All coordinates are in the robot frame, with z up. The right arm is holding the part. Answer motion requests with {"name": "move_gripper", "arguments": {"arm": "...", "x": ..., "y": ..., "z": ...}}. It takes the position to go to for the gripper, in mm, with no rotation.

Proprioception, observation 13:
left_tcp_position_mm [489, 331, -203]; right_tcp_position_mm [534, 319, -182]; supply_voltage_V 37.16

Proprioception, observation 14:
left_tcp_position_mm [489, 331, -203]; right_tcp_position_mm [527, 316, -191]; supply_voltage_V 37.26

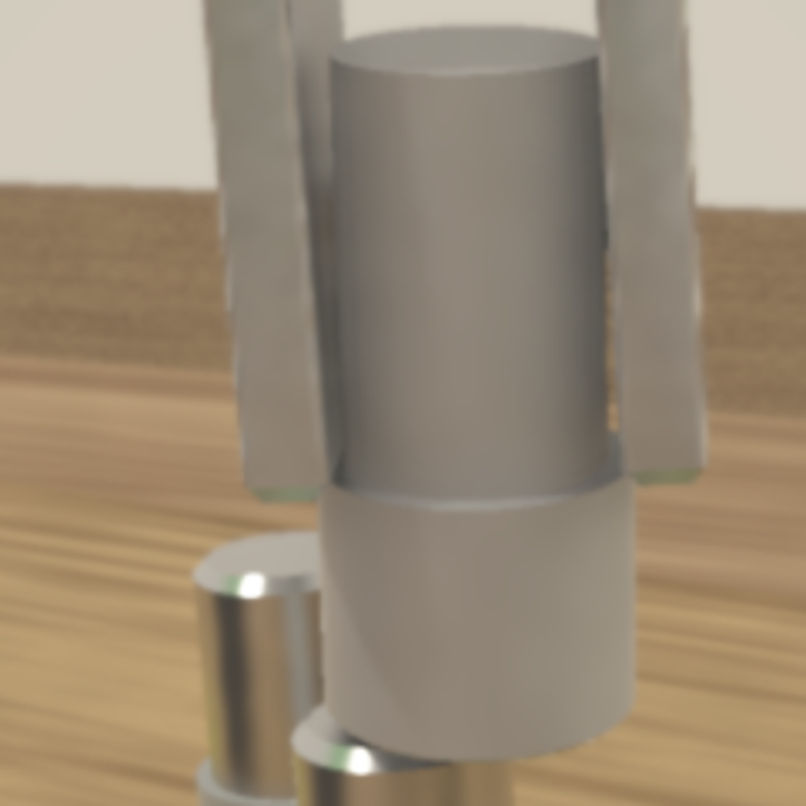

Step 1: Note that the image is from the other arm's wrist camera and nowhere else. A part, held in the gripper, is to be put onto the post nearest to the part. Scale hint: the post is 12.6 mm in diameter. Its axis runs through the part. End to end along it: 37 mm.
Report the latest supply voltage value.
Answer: 37.26 V
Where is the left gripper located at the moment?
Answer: [489, 331, -203]
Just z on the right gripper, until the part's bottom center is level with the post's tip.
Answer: {"name": "move_gripper", "arguments": {"arm": "right", "x": 527, "y": 316, "z": -192}}
